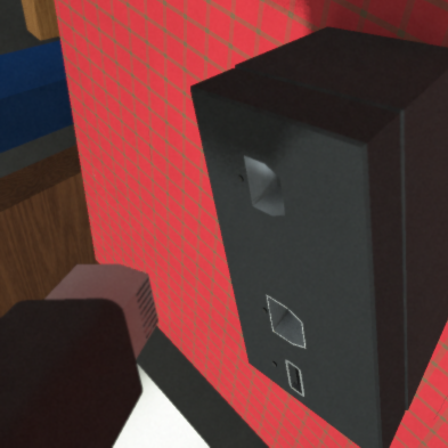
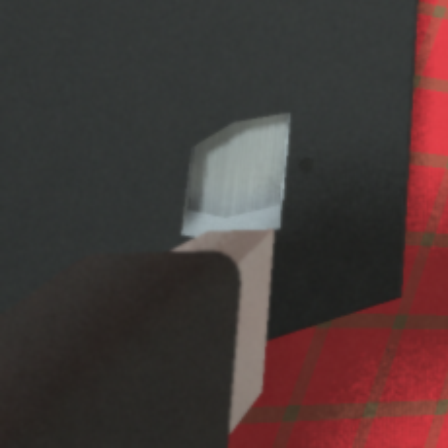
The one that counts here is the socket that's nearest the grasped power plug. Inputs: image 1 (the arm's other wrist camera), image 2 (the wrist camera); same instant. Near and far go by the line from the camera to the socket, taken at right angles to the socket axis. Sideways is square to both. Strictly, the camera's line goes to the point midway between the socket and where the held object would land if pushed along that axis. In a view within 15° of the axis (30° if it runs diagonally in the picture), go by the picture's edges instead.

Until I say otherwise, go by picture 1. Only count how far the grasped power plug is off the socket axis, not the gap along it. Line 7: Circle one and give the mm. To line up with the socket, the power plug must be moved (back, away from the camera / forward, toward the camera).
Back, away from the camera, 1.6 mm
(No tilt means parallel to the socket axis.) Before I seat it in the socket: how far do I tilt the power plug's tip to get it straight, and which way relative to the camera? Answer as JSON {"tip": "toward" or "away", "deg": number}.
{"tip": "toward", "deg": 25.1}
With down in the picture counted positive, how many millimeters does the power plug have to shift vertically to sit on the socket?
0.6 mm
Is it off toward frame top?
Yes
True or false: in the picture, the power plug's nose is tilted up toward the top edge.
True
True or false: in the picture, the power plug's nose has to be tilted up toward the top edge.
False
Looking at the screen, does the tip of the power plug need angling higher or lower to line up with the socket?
Lower
